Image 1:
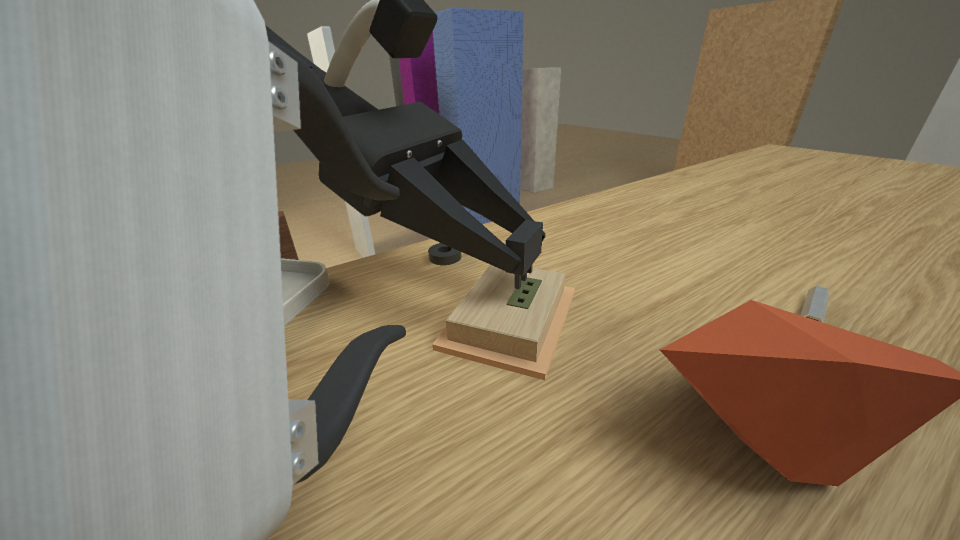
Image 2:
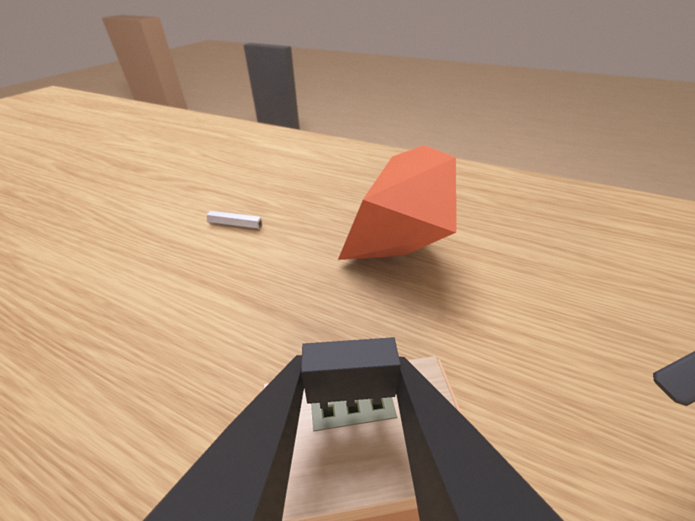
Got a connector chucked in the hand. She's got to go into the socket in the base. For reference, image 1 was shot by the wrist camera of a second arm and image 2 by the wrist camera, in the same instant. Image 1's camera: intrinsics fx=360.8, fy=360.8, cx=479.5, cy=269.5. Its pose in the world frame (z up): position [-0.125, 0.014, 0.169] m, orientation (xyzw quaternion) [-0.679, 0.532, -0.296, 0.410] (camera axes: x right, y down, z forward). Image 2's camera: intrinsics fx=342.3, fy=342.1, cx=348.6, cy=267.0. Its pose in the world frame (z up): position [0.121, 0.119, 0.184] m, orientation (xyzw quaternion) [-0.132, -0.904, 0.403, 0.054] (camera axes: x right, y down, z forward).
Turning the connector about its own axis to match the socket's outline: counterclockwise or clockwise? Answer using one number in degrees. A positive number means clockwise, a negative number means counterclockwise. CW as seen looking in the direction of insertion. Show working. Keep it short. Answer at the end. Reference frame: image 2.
Across its leading end, its midline runs from (320, 405) to (380, 400)
Matched to the socket, that would run from (320, 407) to (379, 398)
So it's rolled about 4° clockwise
Answer: -4

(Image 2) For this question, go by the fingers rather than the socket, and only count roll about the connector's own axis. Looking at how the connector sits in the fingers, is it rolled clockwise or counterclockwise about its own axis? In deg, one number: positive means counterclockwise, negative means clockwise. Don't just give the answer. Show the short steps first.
Across its leading end, its midline runs from (320, 405) to (380, 400)
Square in the fingers, that would run from (320, 402) to (380, 402)
So it's rolled about 5° counterclockwise
Answer: +5

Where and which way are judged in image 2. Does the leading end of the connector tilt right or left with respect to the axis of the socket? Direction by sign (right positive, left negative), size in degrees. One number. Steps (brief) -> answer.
Leading end at (350, 402)
30 mm back along its center line: (350, 366)
If it were straight, that would be at (349, 366)
The difference has a component of 0.3 px right
At about 2.49 px/mm, that's 0.3 / 2.49 = 0.1 mm
Its upper end leans asin(0.1 / 30) = 0° that way
Answer: 0

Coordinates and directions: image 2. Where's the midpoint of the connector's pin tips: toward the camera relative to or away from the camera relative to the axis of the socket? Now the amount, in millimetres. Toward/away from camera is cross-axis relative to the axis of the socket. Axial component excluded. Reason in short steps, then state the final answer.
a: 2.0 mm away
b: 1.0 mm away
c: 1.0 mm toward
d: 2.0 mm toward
Image 2: leading end at (350, 402), socket at (353, 407)
Image 1: leading end at (523, 279), socket at (525, 291)
Let g be the gap along the axis, d the offset away from image 2's camera, and s the offset to the right in image 2
s ≈ -1.3 mm
In image 2 it looks 2.0 mm out along the axis: 0.43 g + 0.9 d + 0.01 s = 2.0
In image 1 it looks 8.5 mm out along the axis: 0.84 g - 0.22 d - 0.49 s = 8.5
Solving: g = 8.8 mm, d = -2.0 mm
Answer: d

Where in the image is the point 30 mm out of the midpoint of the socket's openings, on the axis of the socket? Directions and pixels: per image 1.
(526, 255)

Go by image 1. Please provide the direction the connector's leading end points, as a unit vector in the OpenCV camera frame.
[0.03, 0.87, 0.50]

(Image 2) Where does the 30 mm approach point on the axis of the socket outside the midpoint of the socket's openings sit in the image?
(352, 374)

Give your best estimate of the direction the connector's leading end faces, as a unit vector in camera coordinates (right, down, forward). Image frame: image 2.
[0.00, 0.75, 0.67]

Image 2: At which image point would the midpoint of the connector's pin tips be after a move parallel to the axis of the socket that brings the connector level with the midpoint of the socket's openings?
(350, 411)

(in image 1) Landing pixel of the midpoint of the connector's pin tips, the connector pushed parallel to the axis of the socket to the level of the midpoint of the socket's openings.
(523, 289)
